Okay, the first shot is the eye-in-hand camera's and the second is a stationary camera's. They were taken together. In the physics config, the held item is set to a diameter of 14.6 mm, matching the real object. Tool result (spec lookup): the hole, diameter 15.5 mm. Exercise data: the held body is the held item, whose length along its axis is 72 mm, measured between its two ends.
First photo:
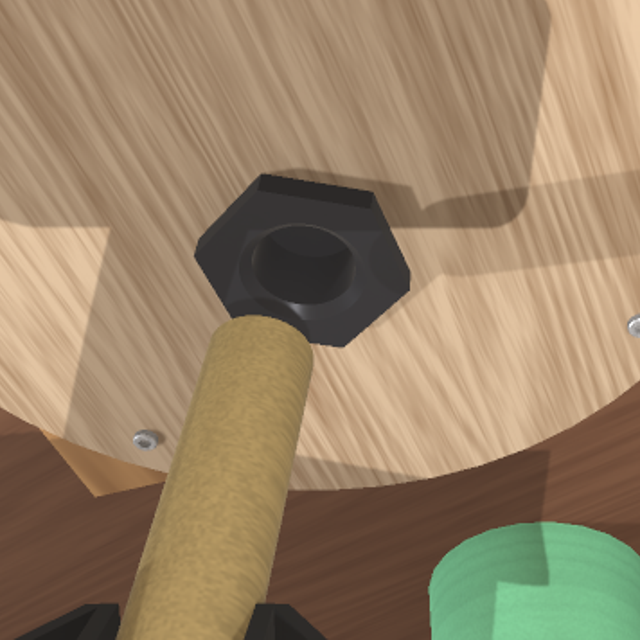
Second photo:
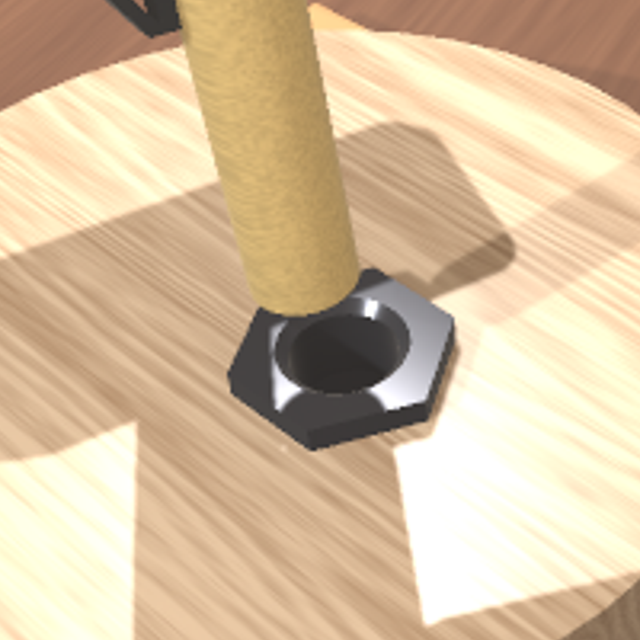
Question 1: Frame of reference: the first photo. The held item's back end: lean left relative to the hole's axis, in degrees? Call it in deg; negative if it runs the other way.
+2
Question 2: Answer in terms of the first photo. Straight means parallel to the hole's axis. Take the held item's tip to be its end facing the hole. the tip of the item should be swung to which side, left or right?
left
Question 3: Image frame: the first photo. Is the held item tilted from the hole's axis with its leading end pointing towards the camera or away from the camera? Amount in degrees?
0°
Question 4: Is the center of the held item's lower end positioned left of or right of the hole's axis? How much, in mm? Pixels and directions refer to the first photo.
left, 3.7 mm
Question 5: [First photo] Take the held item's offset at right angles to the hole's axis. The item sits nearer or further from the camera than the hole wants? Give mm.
Further, 2.0 mm.
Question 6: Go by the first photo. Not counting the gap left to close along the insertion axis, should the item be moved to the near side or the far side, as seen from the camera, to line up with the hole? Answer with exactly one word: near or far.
near
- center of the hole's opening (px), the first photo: (302, 273)
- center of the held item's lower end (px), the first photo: (261, 354)
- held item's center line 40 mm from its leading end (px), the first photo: (195, 610)
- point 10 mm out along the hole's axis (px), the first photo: (294, 319)
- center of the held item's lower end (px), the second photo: (304, 275)
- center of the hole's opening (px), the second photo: (342, 344)
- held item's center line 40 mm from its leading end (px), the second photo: (244, 18)
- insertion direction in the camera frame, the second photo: [0.02, 0.73, 0.69]
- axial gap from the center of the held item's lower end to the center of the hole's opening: 15.9 mm
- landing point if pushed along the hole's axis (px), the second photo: (319, 360)
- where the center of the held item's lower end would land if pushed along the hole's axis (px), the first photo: (276, 279)
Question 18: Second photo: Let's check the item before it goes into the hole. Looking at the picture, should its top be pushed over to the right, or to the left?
Right
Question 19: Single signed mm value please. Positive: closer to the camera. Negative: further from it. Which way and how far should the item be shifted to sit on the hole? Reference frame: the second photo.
-2.3
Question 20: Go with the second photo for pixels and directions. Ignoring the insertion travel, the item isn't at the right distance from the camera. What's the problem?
It's too close to the camera.
